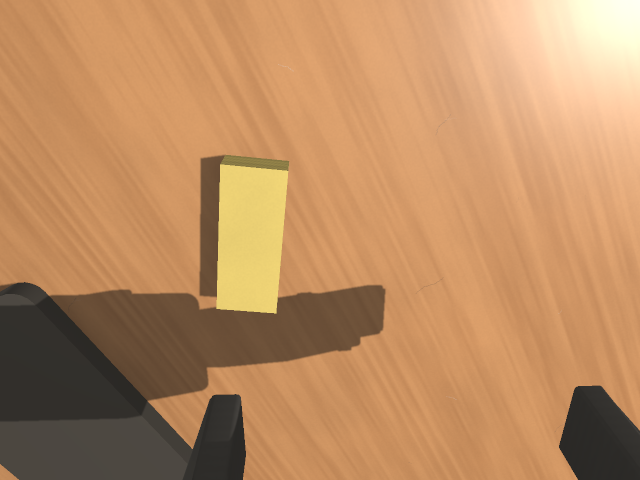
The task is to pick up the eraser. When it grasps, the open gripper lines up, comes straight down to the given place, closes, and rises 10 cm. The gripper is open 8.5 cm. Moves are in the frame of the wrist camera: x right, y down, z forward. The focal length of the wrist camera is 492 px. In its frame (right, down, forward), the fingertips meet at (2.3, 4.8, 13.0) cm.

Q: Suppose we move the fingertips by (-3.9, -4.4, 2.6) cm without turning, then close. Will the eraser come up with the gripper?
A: No.

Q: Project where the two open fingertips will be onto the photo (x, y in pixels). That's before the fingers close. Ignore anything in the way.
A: (133, 255) and (402, 251)
